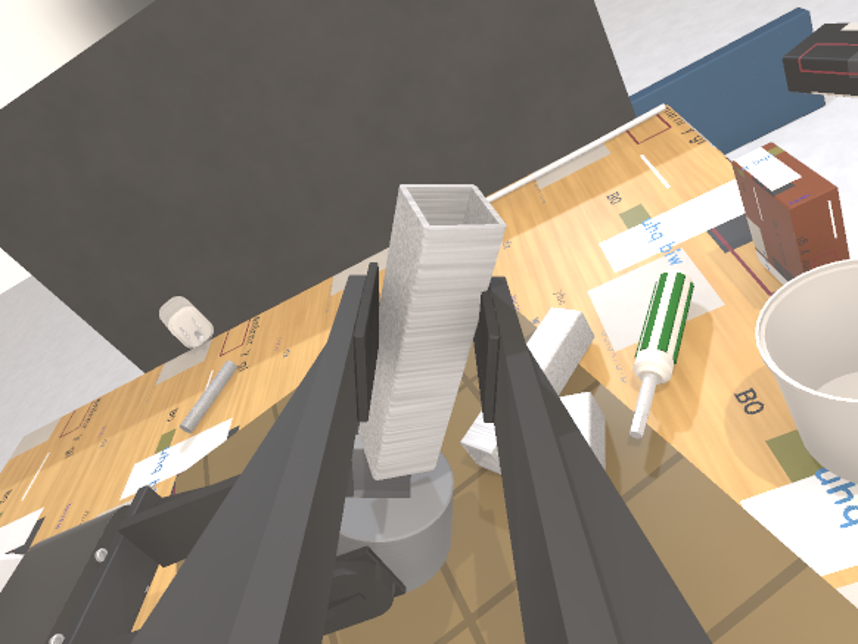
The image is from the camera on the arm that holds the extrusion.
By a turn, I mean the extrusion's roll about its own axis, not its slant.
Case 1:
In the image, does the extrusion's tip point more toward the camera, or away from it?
Away

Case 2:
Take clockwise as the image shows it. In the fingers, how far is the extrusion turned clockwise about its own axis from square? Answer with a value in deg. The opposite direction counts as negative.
-20

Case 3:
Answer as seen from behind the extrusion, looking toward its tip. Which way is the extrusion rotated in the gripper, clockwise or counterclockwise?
Counterclockwise
